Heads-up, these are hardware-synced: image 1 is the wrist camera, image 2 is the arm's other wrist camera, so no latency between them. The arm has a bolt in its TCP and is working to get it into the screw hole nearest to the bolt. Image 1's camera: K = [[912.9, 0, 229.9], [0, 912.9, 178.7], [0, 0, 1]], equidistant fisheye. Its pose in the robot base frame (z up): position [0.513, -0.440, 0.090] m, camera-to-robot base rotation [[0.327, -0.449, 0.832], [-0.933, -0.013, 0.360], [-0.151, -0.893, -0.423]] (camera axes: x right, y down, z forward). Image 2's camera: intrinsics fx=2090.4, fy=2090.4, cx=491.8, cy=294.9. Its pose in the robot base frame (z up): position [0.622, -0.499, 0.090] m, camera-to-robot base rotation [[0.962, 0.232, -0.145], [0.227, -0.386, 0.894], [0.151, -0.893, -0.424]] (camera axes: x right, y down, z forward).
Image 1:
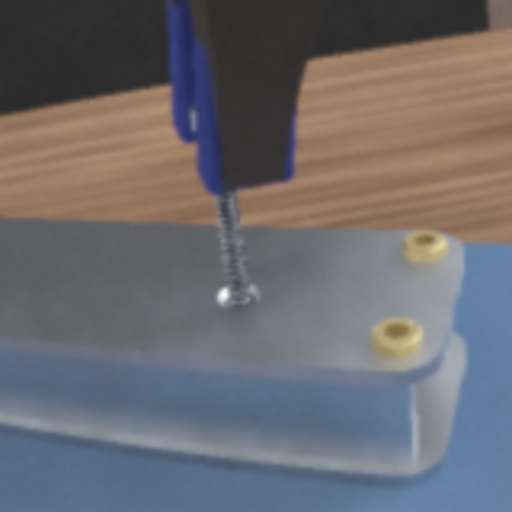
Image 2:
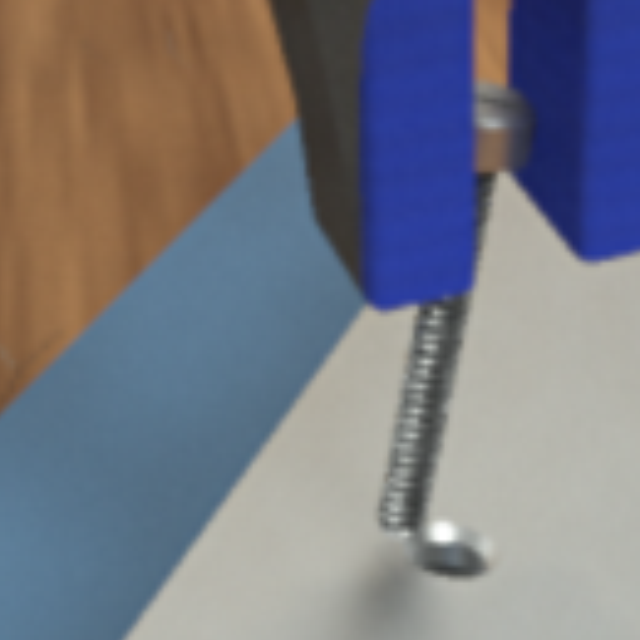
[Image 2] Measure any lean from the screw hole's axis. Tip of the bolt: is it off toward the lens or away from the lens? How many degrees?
Away from the lens, 2°
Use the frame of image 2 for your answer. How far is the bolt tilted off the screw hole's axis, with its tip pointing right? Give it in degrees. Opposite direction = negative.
-2
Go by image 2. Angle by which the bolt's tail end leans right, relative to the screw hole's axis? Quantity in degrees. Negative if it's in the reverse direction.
2
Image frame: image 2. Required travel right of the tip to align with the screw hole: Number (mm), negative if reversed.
3.1
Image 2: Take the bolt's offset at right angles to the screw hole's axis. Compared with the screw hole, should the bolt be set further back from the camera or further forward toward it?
Further back
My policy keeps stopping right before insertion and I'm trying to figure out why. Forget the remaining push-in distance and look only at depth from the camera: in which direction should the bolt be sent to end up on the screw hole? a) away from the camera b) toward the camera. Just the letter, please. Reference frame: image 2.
a
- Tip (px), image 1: [239, 299]
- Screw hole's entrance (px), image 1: [239, 295]
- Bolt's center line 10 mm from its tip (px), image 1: [230, 229]
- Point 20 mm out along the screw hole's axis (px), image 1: [215, 158]
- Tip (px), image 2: [400, 526]
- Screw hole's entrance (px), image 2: [451, 551]
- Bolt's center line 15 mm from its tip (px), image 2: [445, 296]
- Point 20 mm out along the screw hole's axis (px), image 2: [505, 236]
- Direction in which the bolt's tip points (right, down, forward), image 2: [-0.18, 0.87, 0.45]
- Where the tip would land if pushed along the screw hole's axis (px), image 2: [396, 549]
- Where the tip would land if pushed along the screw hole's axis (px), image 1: [240, 309]
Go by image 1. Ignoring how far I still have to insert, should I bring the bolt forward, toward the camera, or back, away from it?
I should bring it back.
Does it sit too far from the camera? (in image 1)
No.
